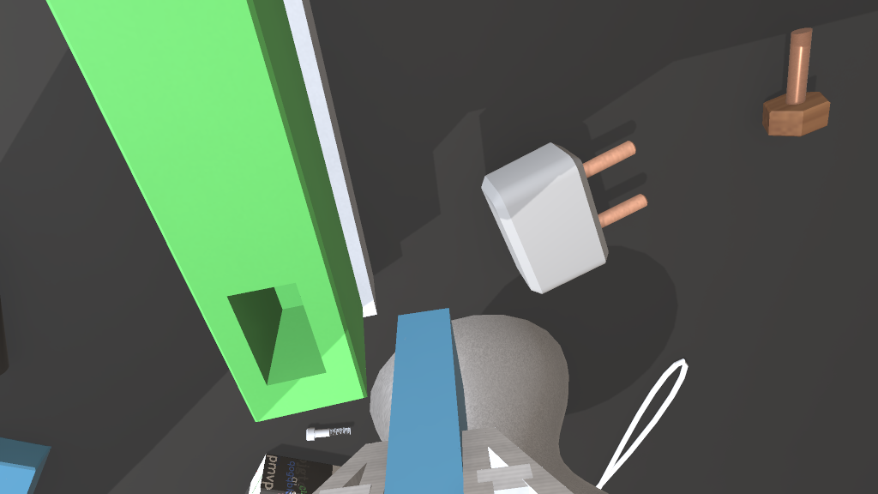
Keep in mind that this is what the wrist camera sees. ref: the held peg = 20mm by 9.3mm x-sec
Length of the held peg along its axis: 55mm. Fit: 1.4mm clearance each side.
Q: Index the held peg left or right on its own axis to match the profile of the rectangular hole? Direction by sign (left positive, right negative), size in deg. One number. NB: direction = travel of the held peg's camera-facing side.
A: -2
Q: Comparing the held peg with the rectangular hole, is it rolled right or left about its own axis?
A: left
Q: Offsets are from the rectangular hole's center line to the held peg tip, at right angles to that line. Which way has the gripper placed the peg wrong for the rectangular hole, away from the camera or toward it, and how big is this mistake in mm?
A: Away from the camera, 0.6 mm.
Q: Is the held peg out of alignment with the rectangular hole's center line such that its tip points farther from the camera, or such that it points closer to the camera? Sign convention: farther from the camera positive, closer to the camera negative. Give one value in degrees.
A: -1
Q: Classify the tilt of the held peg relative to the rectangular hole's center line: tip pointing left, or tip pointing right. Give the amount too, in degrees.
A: 9° right
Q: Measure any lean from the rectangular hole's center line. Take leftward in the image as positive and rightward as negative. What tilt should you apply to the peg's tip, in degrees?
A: 9°
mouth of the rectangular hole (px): [280, 337]
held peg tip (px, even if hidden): [432, 350]
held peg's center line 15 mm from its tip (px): [434, 413]
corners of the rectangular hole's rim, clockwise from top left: [226, 296], [295, 282], [326, 372], [266, 385]
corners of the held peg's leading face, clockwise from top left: [402, 315], [445, 309], [459, 381], [420, 387]
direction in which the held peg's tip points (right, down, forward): [-0.03, -0.49, 0.87]
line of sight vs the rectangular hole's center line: 40°
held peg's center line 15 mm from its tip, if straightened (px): [447, 412]
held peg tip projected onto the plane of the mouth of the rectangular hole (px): [427, 330]
